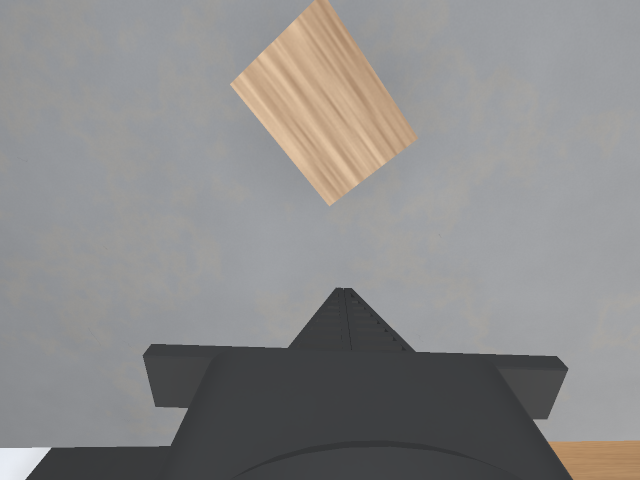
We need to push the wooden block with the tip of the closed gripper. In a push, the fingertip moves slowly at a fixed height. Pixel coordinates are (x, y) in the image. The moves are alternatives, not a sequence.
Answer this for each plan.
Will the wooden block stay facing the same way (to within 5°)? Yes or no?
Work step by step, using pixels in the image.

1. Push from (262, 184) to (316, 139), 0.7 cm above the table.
Center of mass: (326, 112)
Looking along the push, its line passes 0.5 cm right of the center of mass.
Pushing on the right turns it counterclockwise.
Answer: No

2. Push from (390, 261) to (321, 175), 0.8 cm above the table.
Center of mass: (326, 112)
Looking along the push, its line passes 1.7 cm left of the center of mass.
Pushing on the left turns it clockwise.
Answer: No

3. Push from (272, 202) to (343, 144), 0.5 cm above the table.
Center of mass: (326, 112)
Looking along the push, its line passes 1.4 cm right of the center of mass.
Pushing on the right turns it counterclockwise.
Answer: No

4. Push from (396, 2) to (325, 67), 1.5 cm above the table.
Center of mass: (326, 112)
Looking along the push, its line passes 1.2 cm right of the center of mass.
Pushing on the right turns it counterclockwise.
Answer: No
